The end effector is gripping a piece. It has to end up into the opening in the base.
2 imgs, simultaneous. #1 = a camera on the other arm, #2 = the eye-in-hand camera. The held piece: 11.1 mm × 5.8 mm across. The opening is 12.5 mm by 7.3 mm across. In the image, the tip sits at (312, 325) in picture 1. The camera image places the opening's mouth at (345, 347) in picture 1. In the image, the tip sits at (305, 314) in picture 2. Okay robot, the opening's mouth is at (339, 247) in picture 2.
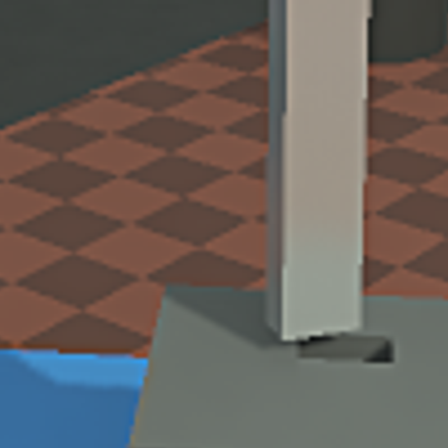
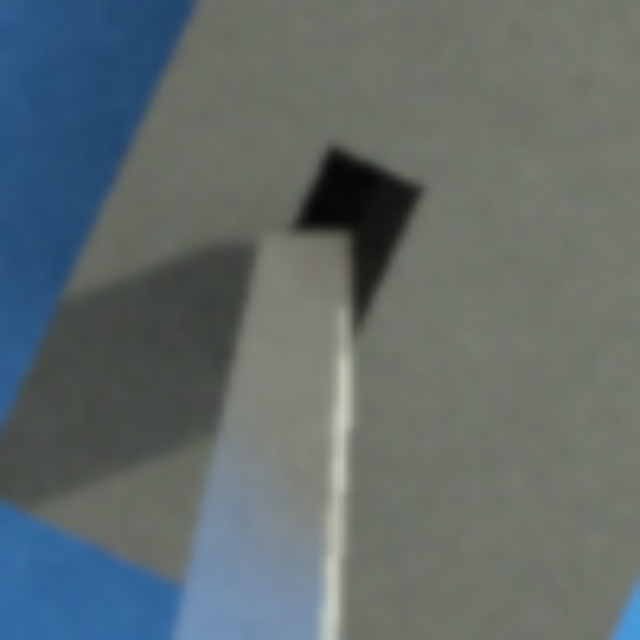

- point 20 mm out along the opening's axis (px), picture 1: (349, 209)
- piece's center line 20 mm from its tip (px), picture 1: (315, 186)
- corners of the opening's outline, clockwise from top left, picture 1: (299, 332), (392, 337), (393, 363), (297, 357)
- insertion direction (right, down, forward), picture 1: [0.02, 0.96, 0.28]
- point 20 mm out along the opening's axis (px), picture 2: (333, 326)
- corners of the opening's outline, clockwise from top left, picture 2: (329, 143), (425, 187), (349, 352), (253, 308)
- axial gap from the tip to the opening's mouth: 2.8 mm
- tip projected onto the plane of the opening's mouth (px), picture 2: (307, 303)
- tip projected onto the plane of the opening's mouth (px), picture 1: (312, 344)

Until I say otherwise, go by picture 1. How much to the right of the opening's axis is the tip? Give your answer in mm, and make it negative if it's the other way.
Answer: -4.4

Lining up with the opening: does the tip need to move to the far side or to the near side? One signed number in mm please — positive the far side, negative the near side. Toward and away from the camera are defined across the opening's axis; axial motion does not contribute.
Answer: -0.5

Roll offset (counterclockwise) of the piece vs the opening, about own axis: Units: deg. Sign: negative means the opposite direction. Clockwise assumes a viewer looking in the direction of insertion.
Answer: +25

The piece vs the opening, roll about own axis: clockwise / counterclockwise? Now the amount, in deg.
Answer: counterclockwise, 25°
